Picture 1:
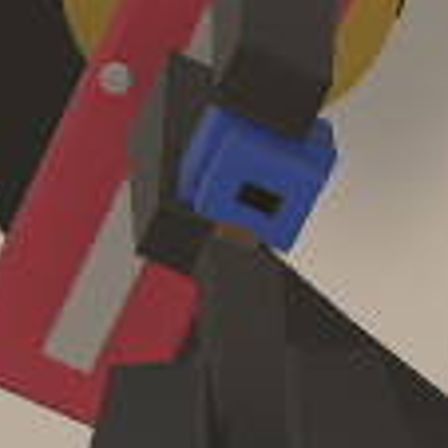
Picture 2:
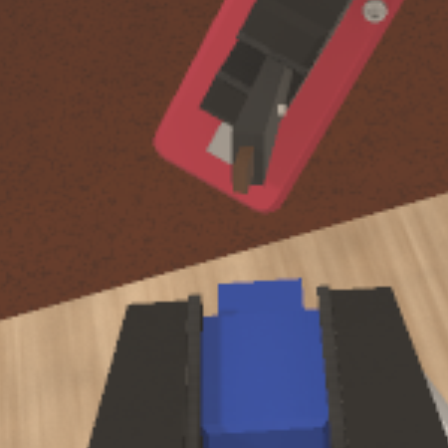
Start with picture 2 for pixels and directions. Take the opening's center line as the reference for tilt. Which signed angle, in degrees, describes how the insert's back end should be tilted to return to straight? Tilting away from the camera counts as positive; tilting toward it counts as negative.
-7°
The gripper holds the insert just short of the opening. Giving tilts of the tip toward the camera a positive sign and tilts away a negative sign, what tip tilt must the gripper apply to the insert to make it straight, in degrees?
-7°
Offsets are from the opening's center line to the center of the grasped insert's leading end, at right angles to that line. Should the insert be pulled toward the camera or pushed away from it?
pushed
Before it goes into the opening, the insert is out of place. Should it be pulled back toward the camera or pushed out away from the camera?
Pushed out
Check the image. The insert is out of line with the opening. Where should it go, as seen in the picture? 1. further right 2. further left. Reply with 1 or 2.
1
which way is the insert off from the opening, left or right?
left
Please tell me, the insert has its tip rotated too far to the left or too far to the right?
Too far to the left.
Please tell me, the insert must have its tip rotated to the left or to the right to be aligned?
To the right.
